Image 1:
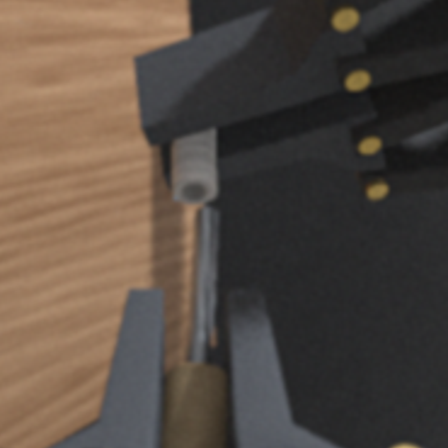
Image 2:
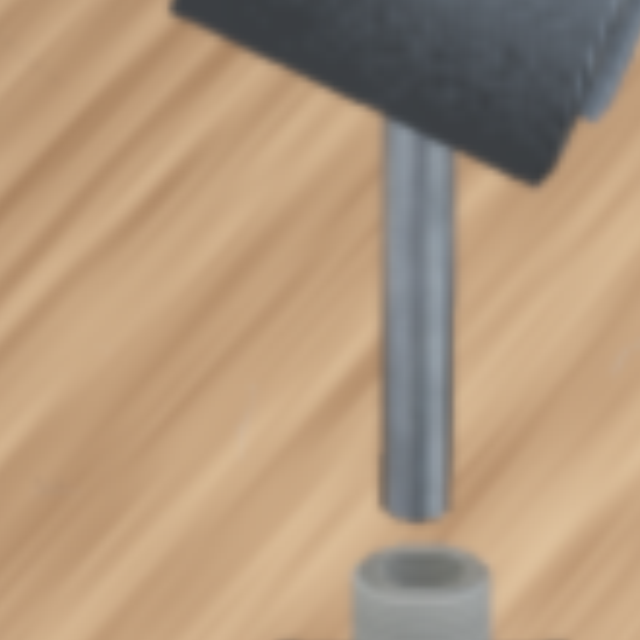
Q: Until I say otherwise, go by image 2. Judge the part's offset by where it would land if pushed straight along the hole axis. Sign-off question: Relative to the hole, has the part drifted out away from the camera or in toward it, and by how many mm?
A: In toward the camera, 2.2 mm
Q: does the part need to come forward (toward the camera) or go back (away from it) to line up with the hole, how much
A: back, 2.2 mm
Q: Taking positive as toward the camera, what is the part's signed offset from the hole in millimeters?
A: +2.2 mm
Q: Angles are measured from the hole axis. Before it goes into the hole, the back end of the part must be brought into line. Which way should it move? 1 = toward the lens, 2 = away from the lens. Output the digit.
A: 1
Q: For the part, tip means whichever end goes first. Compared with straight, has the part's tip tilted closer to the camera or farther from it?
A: Closer to the camera.
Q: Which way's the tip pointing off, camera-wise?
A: Toward the camera.
